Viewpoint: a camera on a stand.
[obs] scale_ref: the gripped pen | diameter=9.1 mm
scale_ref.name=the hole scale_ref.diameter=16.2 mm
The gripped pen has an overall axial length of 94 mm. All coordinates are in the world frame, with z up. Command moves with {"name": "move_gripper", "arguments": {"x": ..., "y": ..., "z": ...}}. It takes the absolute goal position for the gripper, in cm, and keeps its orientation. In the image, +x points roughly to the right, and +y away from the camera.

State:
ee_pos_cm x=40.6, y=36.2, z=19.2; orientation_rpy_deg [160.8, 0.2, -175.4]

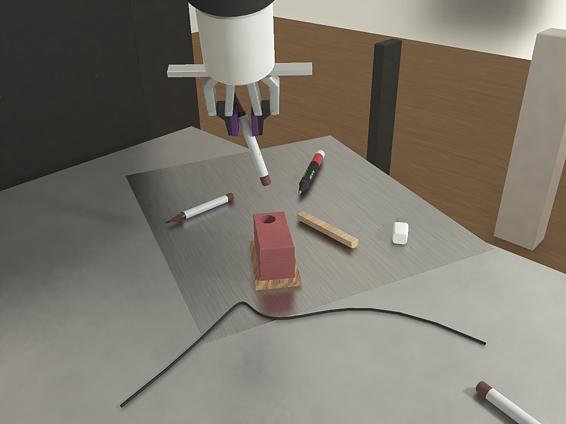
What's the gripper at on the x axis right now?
40.6
